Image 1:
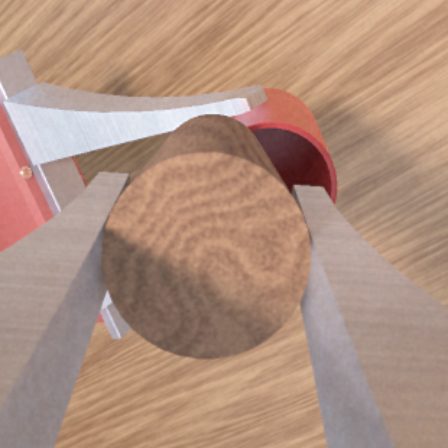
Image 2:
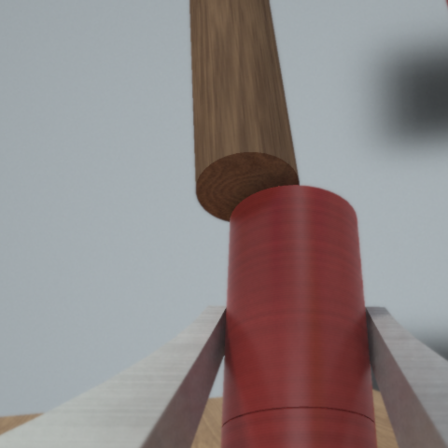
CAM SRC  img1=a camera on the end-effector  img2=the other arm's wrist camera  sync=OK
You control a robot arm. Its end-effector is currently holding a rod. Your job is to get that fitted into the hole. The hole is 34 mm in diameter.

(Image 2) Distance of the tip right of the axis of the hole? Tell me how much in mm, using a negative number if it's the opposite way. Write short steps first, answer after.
Tip at [248, 190], hole at [293, 224]
Gap along the axis ≈ 2.8 mm
Pushed straight in, it lands at [248, 198]
Its miss has a component of 45.5 px left
Scale that way ≈ 3.53 px/mm
Offset = 45.5 / 3.53 = 12.9 mm
Answer: -12.9
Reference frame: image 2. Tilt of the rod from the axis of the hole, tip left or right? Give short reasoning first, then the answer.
Tip at [248, 190]
50 mm back along its center line: [236, 75]
If it were straight, that would be at [251, 64]
The difference has a component of 14.8 px left
At about 3.13 px/mm, that's 14.8 / 3.13 = 4.7 mm
Its back end leans asin(4.7 / 50) = 5° that way, so its tip points right
Answer: Right
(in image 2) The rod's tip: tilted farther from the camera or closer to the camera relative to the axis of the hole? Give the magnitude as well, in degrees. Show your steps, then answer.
Tip at [248, 190]
50 mm back along its center line: [236, 75]
If it were straight, that would be at [251, 64]
The difference has a component of 10.1 px farther from the camera
At about 2.5 px/mm, that's 10.1 / 2.5 = 4.0 mm
Its back end leans asin(4.0 / 50) = 5° that way, so its tip points closer to the camera
Answer: 5° closer
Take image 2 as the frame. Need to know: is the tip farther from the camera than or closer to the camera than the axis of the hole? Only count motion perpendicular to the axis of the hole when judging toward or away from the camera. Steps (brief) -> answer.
Image 2: tip at [248, 190], hole at [293, 224]
Image 1: tip at [212, 165], hole at [271, 187]
Let g be the gap along the axis, d the offset away from image 2's camera, and s the offset to the right in image 2
s ≈ -12.9 mm
In image 2 it looks 9.6 mm out along the axis: 0.82 g - 0.57 d - 0.03 s = 9.6
In image 1 it looks -15.6 mm across the axis (right is positive): 0.95 d + 0.32 s = -15.6
Solving: g = 2.8 mm, d = -12.1 mm
Answer: Closer
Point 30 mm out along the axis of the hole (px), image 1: [273, 216]
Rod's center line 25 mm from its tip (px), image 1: [211, 175]
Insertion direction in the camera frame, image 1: [0.02, -0.21, 0.98]
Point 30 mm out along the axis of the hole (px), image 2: [291, 146]
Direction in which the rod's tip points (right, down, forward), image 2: [0.12, 0.83, -0.55]
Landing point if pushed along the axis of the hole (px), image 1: [212, 163]
